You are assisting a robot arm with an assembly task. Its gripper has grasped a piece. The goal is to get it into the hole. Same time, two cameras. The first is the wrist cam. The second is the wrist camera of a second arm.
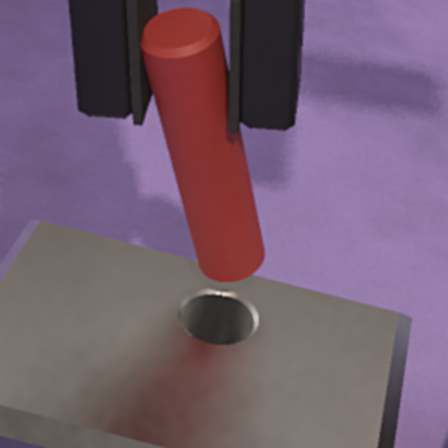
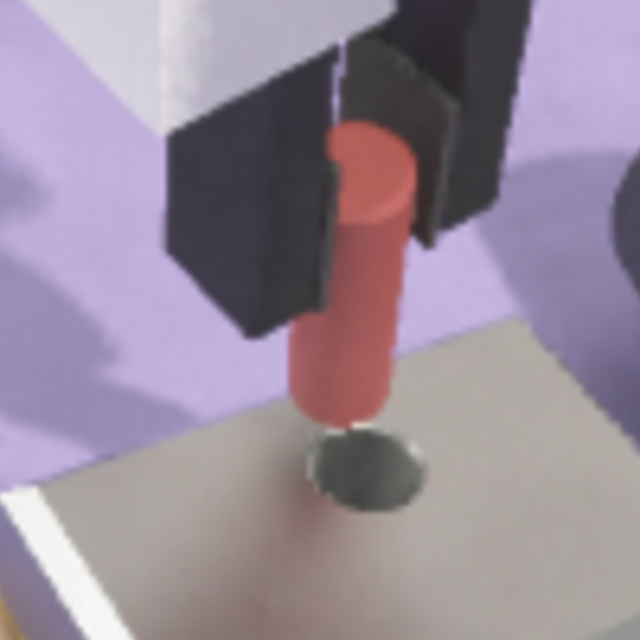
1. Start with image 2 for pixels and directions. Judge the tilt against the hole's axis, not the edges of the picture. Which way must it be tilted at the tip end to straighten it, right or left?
left
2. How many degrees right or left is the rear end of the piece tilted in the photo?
3° left.
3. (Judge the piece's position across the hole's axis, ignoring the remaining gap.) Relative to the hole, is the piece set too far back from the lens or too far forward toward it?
Too far back from the lens, 3.4 mm.
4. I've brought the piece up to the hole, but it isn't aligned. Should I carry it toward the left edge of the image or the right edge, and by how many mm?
The right edge, 3.3 mm
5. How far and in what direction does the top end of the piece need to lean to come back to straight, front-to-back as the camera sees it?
18° away from the camera
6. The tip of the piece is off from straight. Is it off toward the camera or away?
away
